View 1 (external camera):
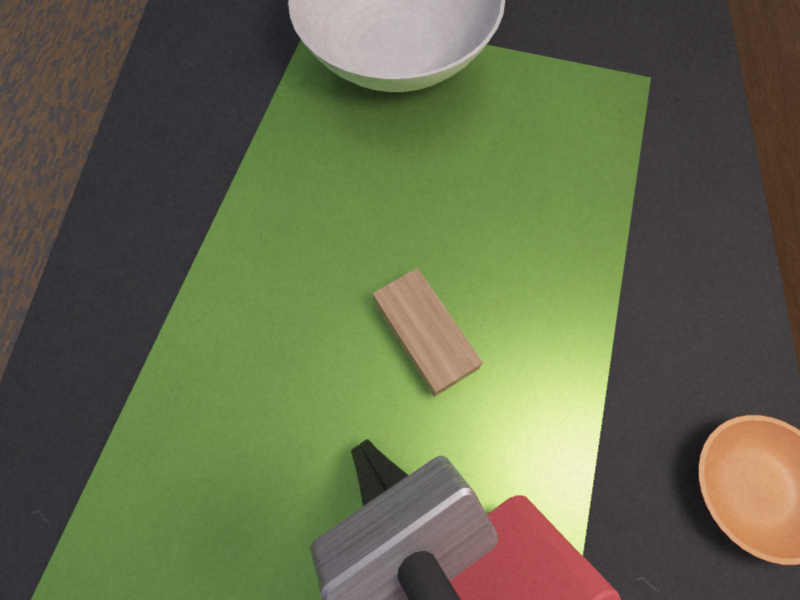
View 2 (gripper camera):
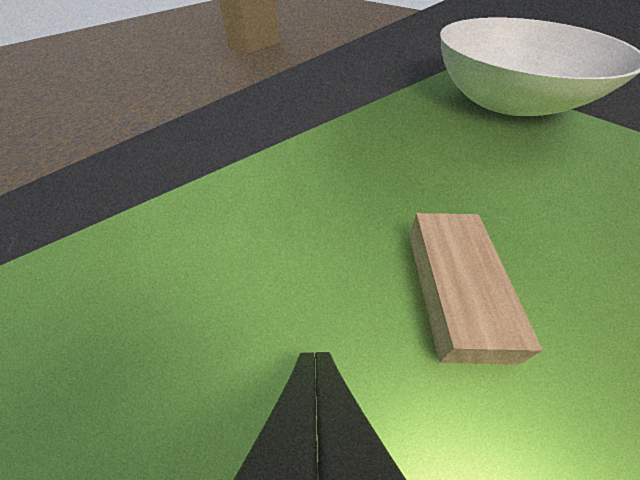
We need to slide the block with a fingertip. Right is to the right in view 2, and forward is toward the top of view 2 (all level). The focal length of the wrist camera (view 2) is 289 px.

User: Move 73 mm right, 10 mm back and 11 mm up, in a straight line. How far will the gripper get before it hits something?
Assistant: All the way
